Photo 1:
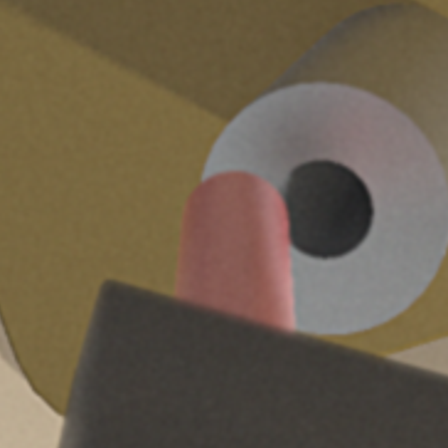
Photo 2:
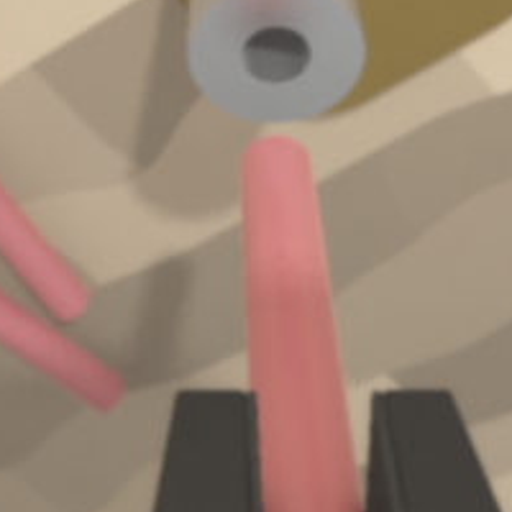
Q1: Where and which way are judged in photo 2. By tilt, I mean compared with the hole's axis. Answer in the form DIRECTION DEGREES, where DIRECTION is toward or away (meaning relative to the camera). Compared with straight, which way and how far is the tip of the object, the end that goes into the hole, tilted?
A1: away 11.7
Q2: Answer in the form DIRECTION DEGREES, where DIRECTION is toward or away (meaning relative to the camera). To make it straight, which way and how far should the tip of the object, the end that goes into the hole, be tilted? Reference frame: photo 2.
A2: toward 11.7
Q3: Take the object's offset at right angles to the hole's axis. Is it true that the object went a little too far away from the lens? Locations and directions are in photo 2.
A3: Yes
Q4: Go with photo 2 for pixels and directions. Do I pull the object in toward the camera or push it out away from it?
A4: Pull it in toward the camera, 4.5 mm.
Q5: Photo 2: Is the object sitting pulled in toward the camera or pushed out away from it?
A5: Pushed out away from the camera, 4.5 mm.
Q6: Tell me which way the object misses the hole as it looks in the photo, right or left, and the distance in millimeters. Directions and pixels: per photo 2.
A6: Left, 0.8 millimeters
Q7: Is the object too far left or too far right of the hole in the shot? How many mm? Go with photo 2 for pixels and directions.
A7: Left, 0.8 mm
